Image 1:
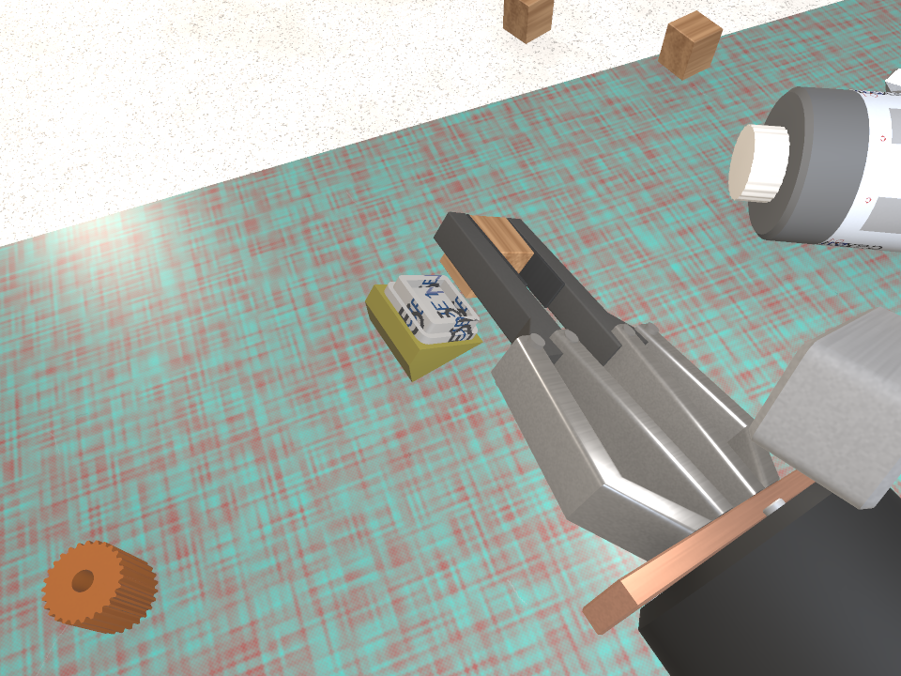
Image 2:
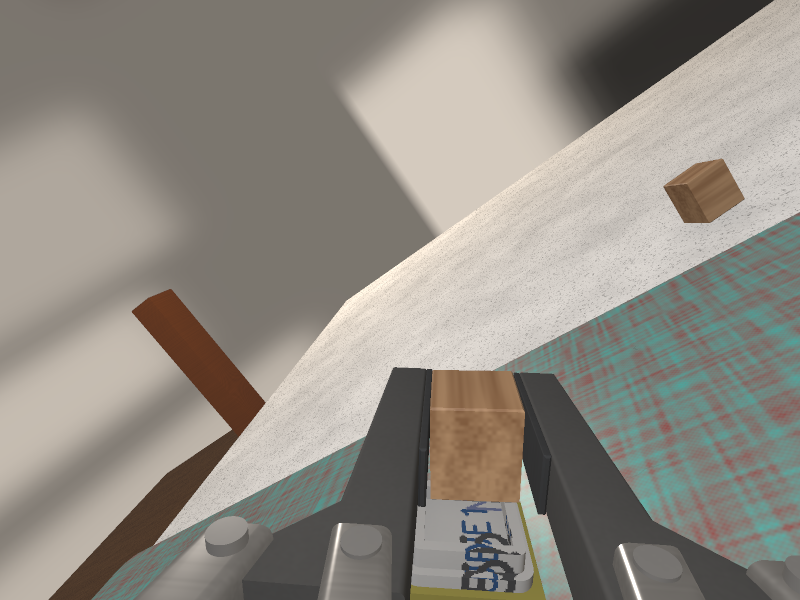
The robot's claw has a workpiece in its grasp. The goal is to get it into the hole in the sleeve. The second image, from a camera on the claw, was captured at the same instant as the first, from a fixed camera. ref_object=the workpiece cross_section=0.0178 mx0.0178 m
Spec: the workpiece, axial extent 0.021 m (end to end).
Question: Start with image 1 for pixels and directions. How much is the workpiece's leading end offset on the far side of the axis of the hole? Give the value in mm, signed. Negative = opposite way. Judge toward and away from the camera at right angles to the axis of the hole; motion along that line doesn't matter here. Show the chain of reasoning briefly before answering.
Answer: Image 1: leading end at [470, 279], hole at [439, 298]
Image 2: leading end at [472, 474], hole at [465, 513]
Let g be the gap along the axis, d the offset away from image 1's camera, and s the offset to the right in image 1
s ≈ 5.5 mm
In image 1 it looks 11.2 mm out along the axis: 0.86 g + 0.51 d - 0.01 s = 11.2
In image 2 it looks 0.9 mm across the axis (right is positive): 0.76 d + 0.65 s = 0.9
Solving: g = 15.2 mm, d = -3.5 mm
Final answer: -3.5
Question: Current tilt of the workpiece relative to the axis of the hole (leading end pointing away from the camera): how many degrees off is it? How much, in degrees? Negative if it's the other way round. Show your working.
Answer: If it were straight, the workpiece would be seen about 62° from end-on
It's seen about 59° from end-on
Its tail end leans 62 - 59 = 3° nearer to the camera, so its leading end points further from the camera
Final answer: 3
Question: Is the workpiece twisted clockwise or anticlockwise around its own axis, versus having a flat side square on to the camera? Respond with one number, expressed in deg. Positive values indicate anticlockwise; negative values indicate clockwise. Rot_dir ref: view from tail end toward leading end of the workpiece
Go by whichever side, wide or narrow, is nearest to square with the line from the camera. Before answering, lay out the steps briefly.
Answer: Across its leading end, its midline runs from [457, 261] to [483, 297]
Square to the camera, that would run from [449, 264] to [491, 294]
So it's rolled about 34° clockwise
Final answer: -34
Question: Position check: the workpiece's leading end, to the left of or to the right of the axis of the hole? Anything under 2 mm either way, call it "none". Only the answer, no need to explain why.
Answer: right
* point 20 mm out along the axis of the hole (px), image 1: [466, 256]
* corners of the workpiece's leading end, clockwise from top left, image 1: [439, 261], [475, 261], [501, 296], [465, 299]
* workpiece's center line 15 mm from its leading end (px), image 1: [492, 247]
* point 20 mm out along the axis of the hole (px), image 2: [469, 439]
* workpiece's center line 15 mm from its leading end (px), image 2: [473, 413]
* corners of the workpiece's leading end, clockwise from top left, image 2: [432, 449], [508, 451], [519, 504], [430, 500]
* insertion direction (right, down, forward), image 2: [-0.01, 0.97, 0.26]
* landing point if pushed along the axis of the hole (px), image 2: [468, 532]
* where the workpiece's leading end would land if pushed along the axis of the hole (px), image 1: [449, 310]
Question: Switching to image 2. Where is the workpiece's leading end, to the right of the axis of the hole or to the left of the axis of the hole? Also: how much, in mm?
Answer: 1.0 mm right
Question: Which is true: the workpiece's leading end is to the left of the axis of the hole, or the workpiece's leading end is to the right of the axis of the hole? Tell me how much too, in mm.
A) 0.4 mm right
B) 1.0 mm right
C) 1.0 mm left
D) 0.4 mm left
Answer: B
